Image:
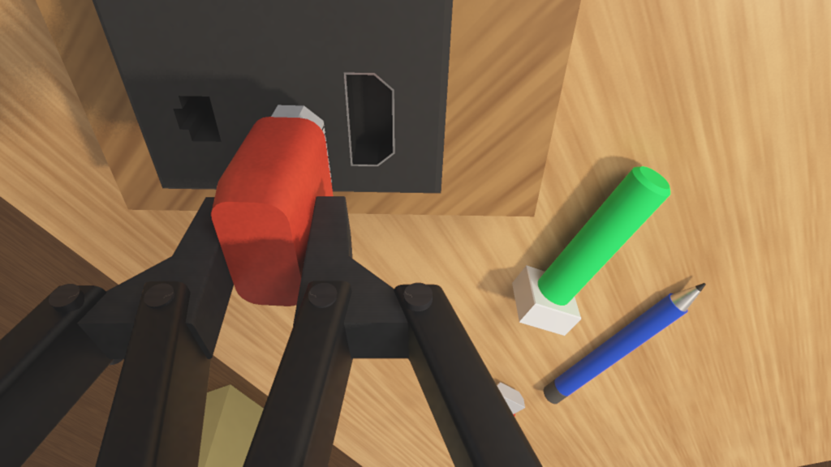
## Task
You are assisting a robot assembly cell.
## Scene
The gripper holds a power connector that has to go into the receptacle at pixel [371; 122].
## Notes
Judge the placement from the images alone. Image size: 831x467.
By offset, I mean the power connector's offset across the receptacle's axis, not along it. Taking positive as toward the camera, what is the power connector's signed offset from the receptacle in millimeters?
-7.0 mm
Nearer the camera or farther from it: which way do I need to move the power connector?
Nearer the camera.
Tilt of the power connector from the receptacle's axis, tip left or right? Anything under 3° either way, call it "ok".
right
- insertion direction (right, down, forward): [0.01, -0.66, 0.75]
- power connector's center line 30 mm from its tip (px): (271, 234)
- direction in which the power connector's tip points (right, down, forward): [0.08, -0.65, 0.76]
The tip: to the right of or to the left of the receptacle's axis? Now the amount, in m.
left, 0.0131 m
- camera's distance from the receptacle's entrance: 13.0 cm
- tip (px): (307, 151)
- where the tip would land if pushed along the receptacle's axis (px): (312, 133)
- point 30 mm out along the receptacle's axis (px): (360, 197)
